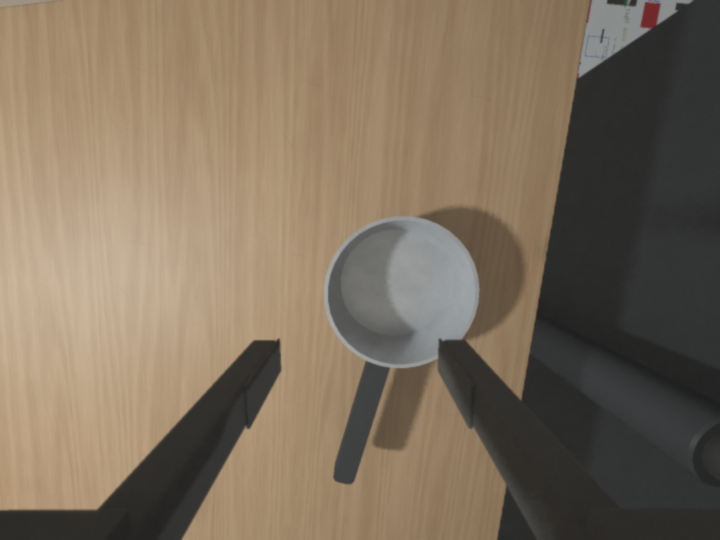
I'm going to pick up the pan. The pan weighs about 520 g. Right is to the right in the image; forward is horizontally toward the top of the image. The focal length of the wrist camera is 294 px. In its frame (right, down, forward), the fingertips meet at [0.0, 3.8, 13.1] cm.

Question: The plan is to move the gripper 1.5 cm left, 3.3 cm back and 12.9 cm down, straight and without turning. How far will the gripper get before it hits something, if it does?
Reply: All the way

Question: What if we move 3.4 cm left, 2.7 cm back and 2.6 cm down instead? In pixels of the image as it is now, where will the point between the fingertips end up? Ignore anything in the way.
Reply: [297, 380]

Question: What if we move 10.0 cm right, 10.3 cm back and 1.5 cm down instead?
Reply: [540, 519]

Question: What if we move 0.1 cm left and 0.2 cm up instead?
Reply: [357, 356]

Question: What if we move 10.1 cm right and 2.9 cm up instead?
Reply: [650, 390]

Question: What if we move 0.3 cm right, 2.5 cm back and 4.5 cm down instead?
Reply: [364, 362]

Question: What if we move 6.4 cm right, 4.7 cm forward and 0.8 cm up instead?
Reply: [520, 250]

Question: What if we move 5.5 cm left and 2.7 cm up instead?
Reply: [205, 387]

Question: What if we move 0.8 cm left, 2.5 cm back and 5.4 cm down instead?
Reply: [346, 355]
